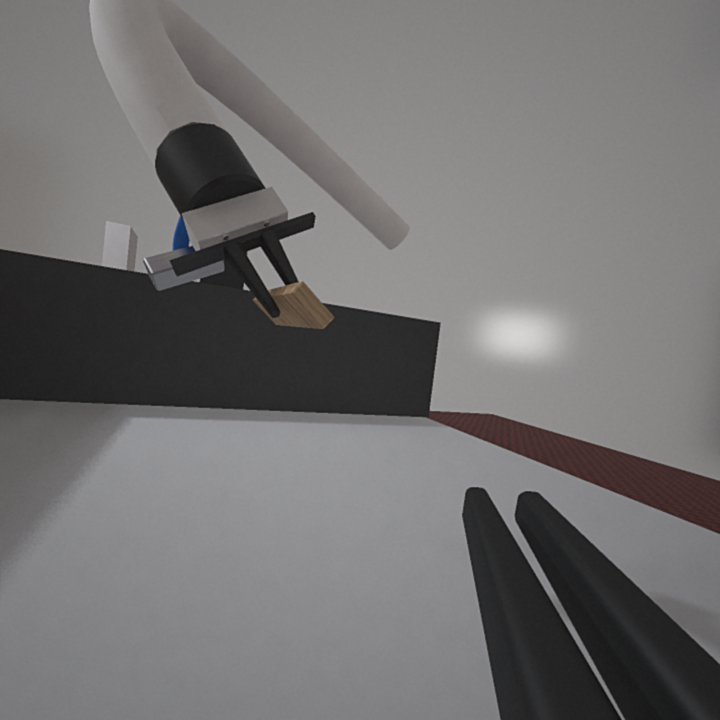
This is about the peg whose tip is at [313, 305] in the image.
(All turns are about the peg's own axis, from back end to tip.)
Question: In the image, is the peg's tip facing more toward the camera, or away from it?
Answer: Toward
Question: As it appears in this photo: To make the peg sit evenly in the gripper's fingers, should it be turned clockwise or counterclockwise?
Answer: Clockwise
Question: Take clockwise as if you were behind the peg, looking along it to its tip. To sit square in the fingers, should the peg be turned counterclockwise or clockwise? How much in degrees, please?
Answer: Counterclockwise, 20°
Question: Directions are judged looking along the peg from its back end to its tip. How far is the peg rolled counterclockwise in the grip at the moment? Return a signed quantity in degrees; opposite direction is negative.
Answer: -20
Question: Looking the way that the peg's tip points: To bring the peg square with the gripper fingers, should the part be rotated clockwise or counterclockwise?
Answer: Counterclockwise
